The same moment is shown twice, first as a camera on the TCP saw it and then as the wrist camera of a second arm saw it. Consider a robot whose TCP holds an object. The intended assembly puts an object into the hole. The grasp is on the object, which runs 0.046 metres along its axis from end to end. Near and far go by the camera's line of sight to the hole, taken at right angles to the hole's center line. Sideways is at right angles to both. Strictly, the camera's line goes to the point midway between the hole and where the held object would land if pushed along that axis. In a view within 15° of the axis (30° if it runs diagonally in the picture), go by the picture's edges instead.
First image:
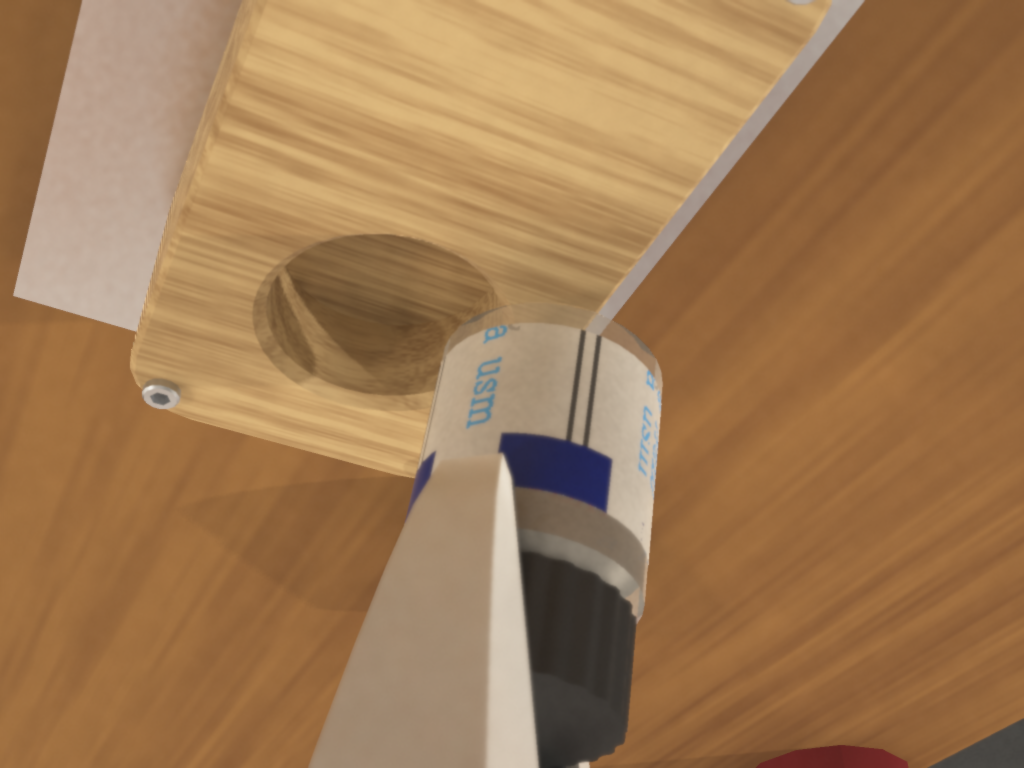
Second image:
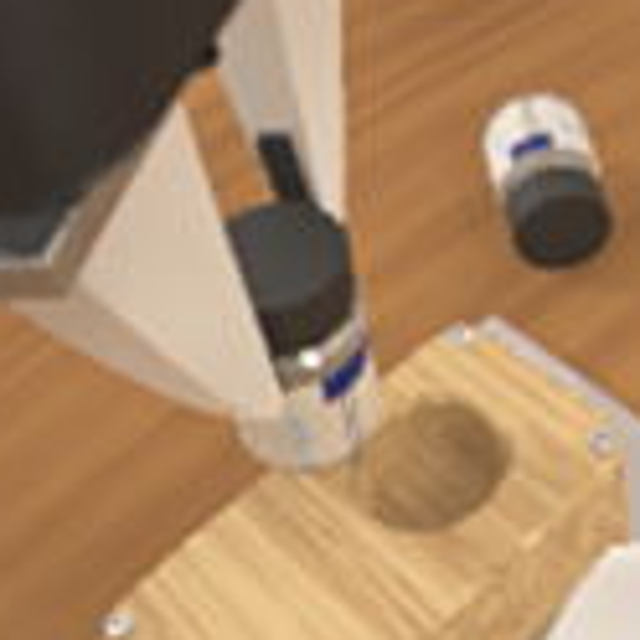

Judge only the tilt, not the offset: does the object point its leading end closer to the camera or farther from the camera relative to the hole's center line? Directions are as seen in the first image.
closer

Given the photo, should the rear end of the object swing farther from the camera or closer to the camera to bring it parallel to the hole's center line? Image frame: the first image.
closer

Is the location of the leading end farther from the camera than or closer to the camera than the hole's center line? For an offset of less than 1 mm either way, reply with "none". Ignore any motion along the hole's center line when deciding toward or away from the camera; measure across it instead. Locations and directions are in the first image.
closer

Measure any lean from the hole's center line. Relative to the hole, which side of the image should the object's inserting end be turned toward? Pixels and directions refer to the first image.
Left

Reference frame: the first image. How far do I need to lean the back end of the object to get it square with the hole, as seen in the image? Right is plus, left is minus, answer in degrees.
8°

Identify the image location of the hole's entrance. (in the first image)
(384, 329)

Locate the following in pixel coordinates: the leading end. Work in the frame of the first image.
(553, 364)

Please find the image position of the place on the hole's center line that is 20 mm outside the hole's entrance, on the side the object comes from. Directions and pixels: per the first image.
(373, 454)

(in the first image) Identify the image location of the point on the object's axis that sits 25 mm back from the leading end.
(526, 540)

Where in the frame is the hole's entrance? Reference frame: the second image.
(427, 459)

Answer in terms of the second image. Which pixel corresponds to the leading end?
(312, 423)

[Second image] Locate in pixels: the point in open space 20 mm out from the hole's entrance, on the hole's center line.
(403, 394)

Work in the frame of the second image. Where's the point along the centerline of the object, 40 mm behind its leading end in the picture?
(277, 276)

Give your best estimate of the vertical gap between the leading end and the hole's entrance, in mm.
8.7 mm

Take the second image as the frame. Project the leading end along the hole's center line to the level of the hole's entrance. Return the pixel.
(324, 450)

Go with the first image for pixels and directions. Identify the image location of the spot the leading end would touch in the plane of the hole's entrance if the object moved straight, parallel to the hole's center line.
(551, 312)
